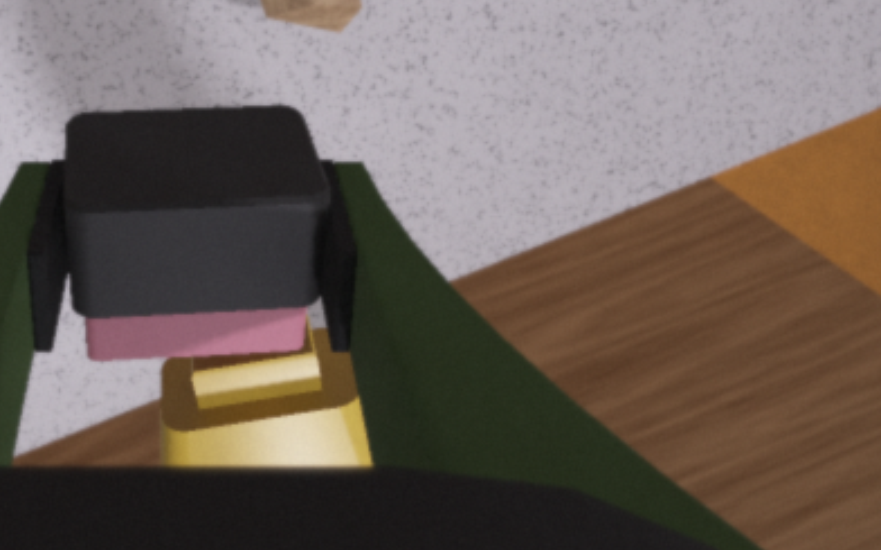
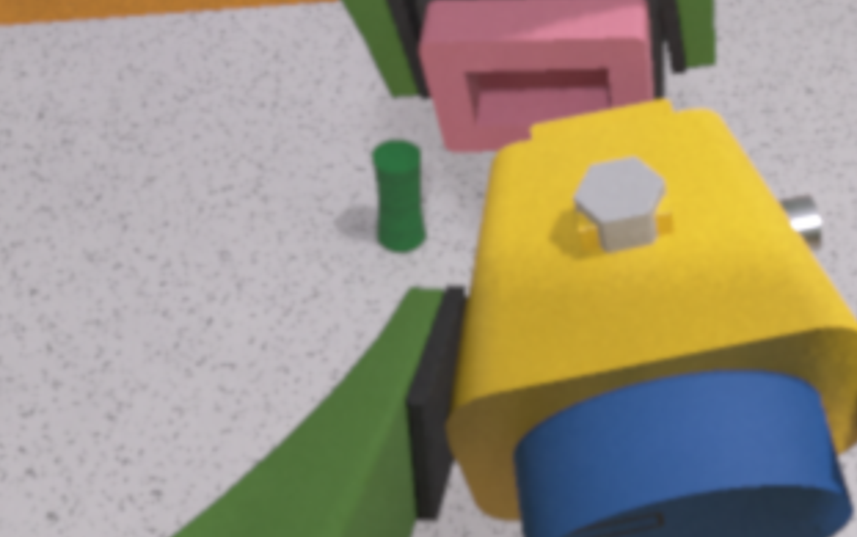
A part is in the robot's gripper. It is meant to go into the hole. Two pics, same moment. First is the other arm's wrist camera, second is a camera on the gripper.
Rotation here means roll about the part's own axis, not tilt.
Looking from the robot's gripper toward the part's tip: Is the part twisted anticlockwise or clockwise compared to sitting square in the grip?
Anticlockwise
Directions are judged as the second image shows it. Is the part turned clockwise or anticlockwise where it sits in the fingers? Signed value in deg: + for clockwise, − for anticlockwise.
-6
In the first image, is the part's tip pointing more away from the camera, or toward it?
Toward
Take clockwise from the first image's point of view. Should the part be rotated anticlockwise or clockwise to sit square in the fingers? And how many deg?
6° anticlockwise
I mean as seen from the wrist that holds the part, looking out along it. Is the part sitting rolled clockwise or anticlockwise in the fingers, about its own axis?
Anticlockwise
